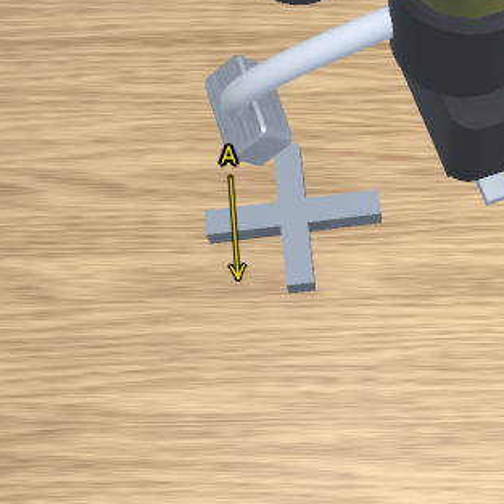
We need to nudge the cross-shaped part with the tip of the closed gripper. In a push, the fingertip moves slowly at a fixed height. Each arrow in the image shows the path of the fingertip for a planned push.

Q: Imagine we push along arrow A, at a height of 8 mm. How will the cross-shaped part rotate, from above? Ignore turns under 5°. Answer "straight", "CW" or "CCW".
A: CCW
